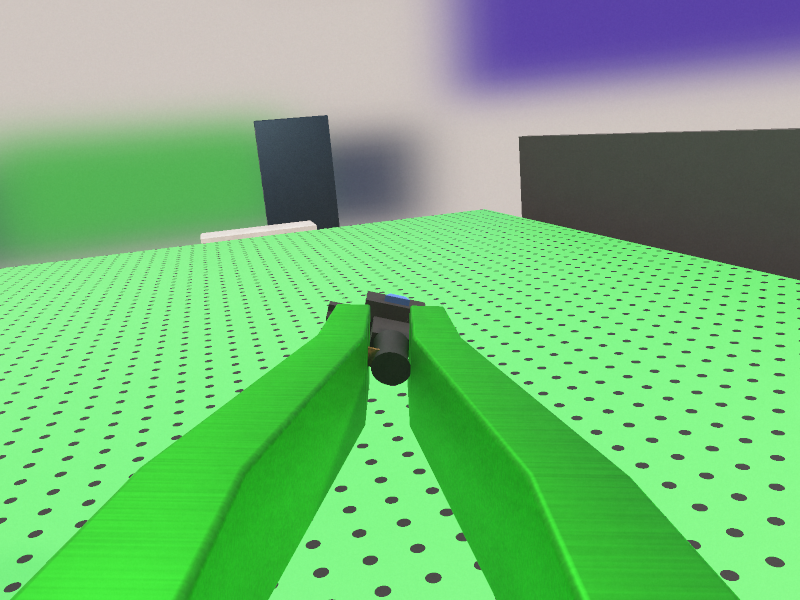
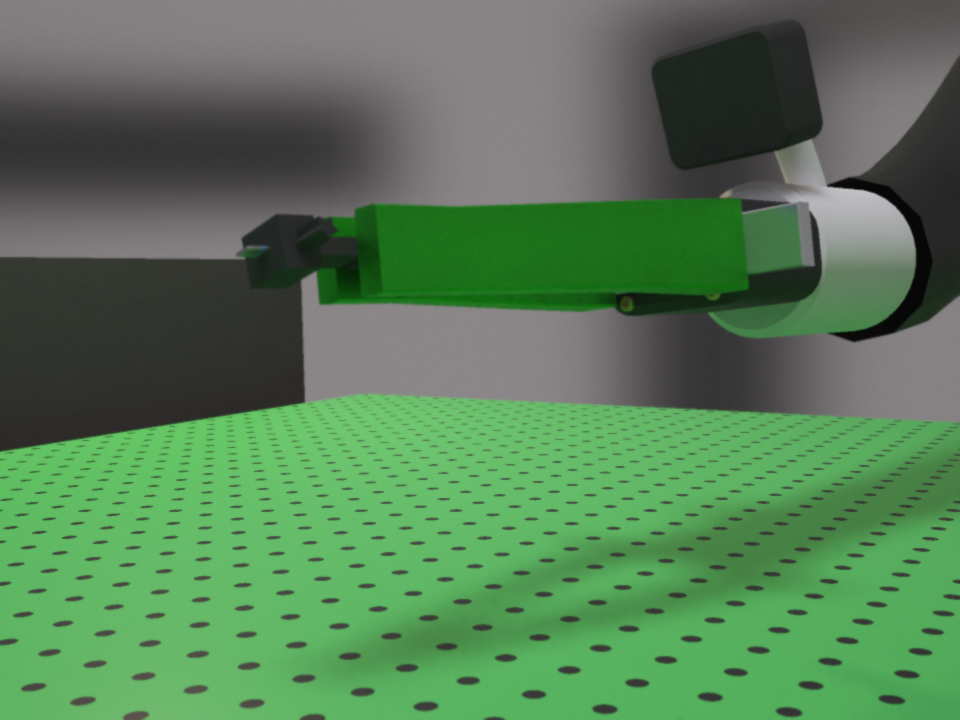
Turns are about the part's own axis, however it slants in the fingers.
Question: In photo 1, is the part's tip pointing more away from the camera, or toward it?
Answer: away
